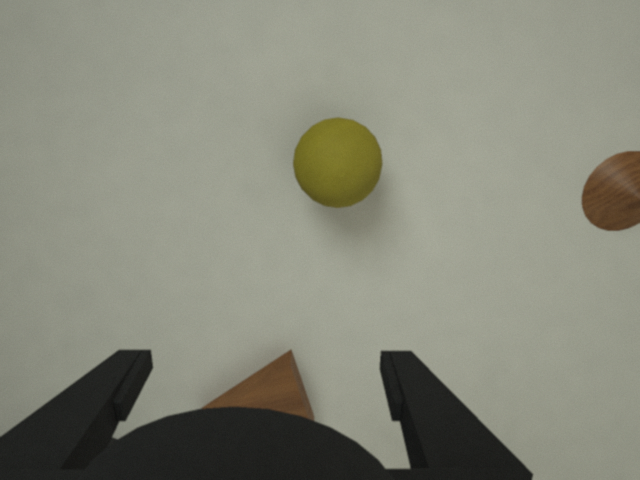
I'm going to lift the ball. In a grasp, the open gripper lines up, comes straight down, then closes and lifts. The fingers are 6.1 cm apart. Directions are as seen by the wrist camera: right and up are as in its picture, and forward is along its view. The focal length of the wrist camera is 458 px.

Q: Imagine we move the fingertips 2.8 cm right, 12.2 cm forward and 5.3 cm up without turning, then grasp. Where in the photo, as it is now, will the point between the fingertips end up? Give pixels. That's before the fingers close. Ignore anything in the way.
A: (346, 201)

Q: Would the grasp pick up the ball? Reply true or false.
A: false

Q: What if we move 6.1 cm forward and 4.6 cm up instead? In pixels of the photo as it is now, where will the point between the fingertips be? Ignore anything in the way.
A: (285, 204)

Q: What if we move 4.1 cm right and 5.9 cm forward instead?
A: (387, 320)
